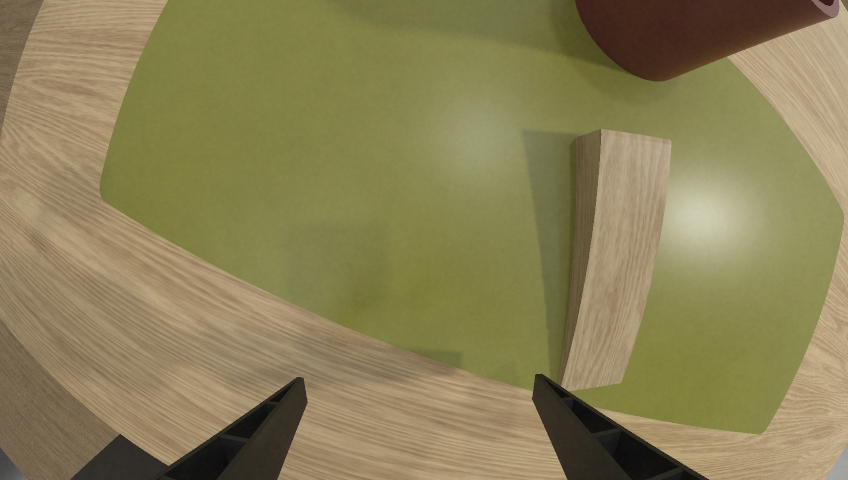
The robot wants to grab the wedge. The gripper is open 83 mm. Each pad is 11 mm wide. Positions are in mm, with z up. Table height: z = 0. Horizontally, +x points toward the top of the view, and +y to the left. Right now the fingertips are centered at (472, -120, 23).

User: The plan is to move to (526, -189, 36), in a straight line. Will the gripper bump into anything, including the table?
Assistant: No

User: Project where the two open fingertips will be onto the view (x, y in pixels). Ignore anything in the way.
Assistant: (517, 247) and (719, 242)

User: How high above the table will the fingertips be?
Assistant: 36 mm

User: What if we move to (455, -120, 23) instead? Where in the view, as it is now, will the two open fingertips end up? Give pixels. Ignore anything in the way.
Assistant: (311, 426) and (527, 423)
